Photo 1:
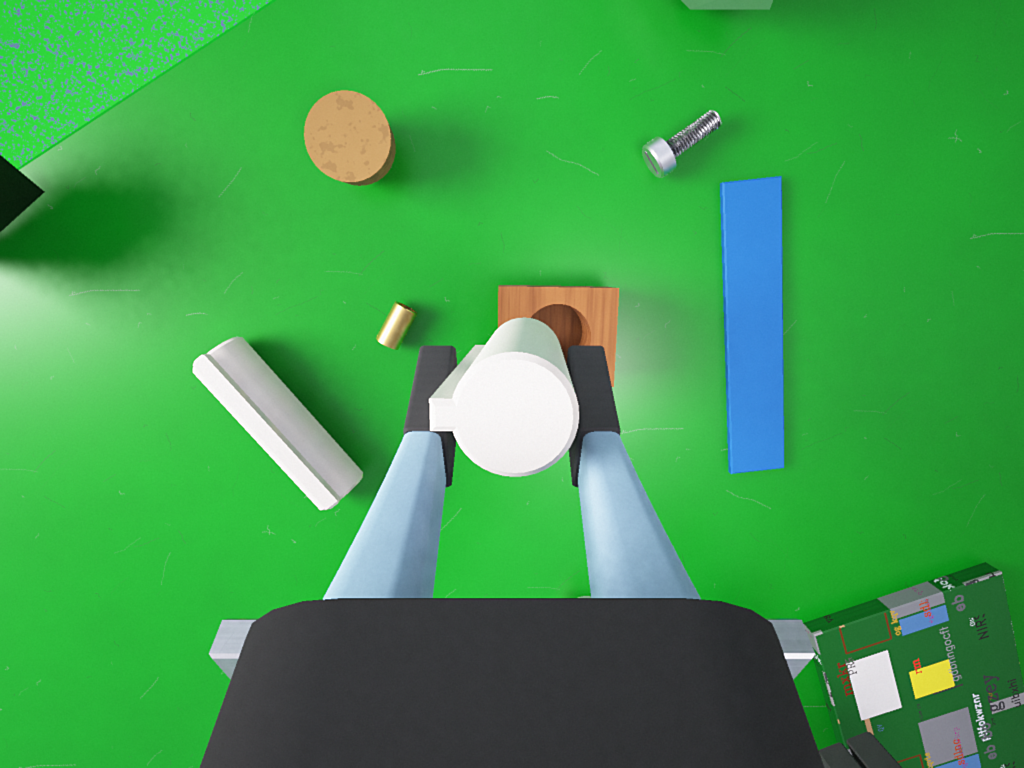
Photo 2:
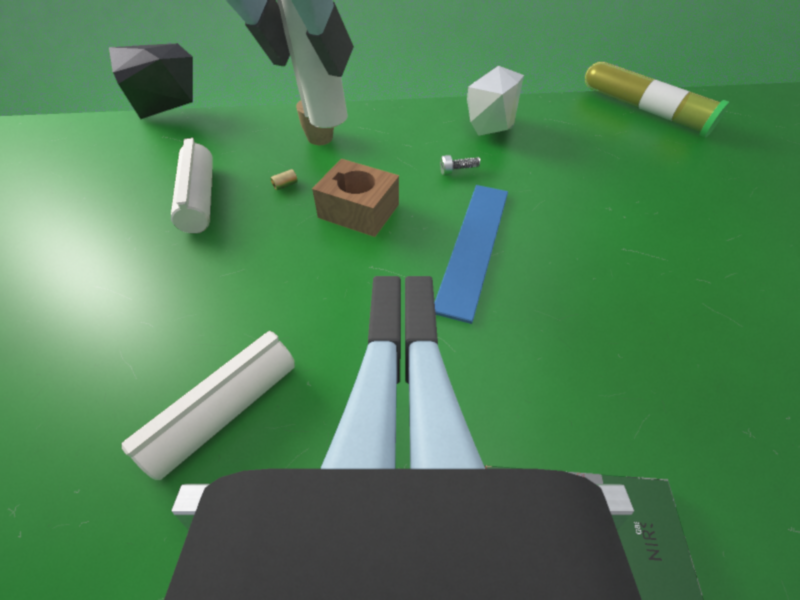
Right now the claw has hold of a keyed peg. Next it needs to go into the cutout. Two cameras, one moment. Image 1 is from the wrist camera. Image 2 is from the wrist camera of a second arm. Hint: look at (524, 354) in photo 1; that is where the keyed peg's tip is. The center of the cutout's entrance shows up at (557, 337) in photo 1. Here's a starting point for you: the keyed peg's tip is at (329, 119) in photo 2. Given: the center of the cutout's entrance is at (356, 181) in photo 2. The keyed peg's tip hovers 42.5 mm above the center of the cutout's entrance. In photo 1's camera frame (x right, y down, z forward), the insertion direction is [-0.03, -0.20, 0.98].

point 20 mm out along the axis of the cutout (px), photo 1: (563, 344)
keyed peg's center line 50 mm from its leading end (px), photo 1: (519, 384)
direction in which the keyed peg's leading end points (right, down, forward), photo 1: [0.04, -0.20, 0.98]
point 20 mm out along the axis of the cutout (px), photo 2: (353, 156)
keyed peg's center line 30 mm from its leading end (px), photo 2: (319, 69)
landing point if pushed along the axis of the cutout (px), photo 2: (336, 176)
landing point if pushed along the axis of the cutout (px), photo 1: (518, 338)
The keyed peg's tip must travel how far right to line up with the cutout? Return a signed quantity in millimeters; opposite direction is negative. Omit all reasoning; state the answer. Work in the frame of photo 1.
15.7
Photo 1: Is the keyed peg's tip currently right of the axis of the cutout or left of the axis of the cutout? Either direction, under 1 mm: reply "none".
left
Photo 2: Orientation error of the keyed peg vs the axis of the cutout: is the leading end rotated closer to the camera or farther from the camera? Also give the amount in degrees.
closer, 2°
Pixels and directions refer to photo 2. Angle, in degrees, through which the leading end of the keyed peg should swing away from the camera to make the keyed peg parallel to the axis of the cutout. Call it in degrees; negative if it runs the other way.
2
